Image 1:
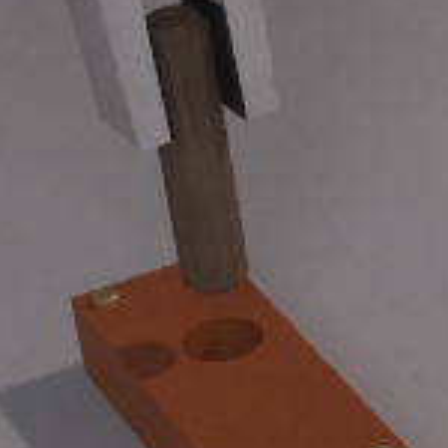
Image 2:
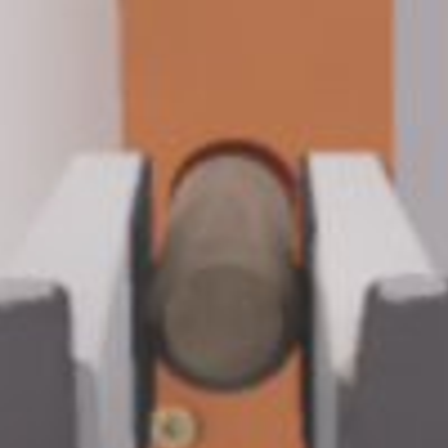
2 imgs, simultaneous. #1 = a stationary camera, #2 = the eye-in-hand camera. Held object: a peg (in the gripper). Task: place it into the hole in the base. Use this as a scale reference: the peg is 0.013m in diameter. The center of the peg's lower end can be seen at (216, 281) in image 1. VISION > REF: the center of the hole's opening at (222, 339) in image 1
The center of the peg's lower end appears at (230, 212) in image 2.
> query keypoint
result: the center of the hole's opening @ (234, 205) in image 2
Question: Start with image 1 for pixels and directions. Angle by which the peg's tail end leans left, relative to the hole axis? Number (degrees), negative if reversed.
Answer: 0
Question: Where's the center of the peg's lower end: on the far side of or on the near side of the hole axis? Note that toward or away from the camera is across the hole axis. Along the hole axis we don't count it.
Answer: near side
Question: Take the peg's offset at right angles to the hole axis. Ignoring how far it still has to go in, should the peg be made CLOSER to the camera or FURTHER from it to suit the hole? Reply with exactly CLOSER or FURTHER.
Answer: FURTHER
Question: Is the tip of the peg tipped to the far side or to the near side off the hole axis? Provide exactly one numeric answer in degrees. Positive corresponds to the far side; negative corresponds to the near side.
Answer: 0
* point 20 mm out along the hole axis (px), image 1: (207, 251)
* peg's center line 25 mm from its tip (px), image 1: (197, 167)
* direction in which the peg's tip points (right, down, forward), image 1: [0.05, 0.84, 0.55]
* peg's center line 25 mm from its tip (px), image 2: (227, 252)
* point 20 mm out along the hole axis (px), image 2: (233, 232)
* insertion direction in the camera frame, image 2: [-0.04, -0.18, 0.98]
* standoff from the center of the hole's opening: 13.7 mm
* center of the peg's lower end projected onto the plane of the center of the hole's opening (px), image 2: (231, 194)
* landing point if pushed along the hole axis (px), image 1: (227, 341)
